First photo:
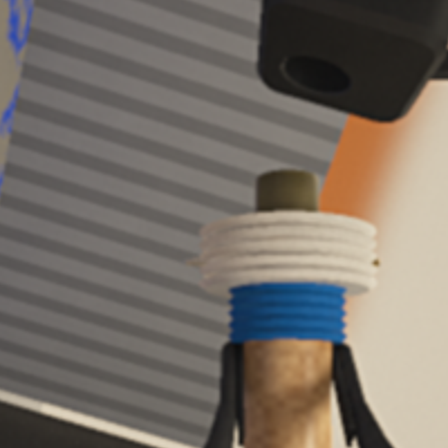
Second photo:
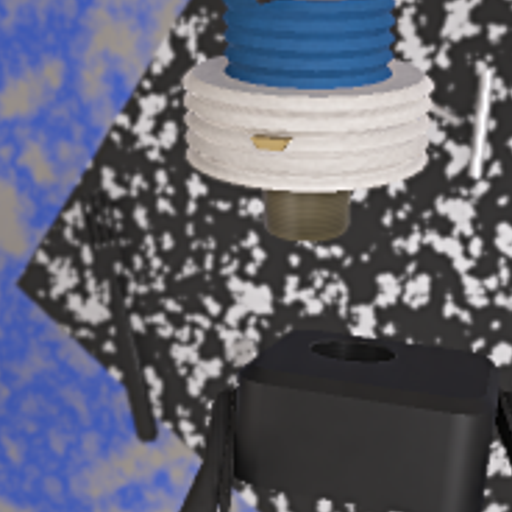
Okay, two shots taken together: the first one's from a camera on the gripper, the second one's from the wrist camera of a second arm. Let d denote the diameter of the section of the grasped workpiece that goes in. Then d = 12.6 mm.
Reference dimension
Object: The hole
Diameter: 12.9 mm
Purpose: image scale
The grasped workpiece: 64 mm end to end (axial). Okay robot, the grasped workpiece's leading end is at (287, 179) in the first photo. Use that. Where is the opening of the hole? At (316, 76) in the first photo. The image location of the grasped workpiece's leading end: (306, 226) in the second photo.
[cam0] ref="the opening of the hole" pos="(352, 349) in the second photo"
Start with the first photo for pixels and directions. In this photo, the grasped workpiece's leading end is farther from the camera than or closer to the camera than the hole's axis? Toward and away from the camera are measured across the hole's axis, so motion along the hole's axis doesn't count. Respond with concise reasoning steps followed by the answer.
The first photo: tip at (287, 179), hole at (316, 76)
The second photo: tip at (306, 226), hole at (352, 349)
Let g be the gap along the axis, d the offset away from the first photo's camera, and s the offset to the right in the first photo
s ≈ 0.4 mm
In the first photo it looks 19.6 mm out along the axis: 0.89 g + 0.45 d = 19.6
In the second photo it looks -8.6 mm across the axis (right is positive): -0.98 d - 0.19 s = -8.6
Solving: g = 17.6 mm, d = 8.7 mm
=> Farther

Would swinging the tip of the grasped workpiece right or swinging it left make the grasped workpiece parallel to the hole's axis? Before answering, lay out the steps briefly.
Tip at (287, 179)
50 mm back along its center line: (287, 441)
If it were straight, that would be at (209, 429)
The difference has a component of 77.7 px right
At about 5.43 px/mm, that's 77.7 / 5.43 = 14.3 mm
Its tail end leans asin(14.3 / 50) = 17° that way, so its tip points left
=> Right
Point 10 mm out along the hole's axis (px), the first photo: (301, 126)
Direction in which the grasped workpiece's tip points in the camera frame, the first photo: [0.01, -0.99, 0.14]
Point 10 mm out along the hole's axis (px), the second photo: (359, 283)
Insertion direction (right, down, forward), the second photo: [-0.09, 0.97, 0.23]
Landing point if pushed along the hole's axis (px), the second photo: (296, 342)
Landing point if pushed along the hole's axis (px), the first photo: (312, 97)

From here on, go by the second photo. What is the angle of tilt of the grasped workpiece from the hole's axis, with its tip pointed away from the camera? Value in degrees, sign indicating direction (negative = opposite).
16

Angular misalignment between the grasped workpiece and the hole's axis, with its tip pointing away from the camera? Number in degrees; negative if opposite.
16
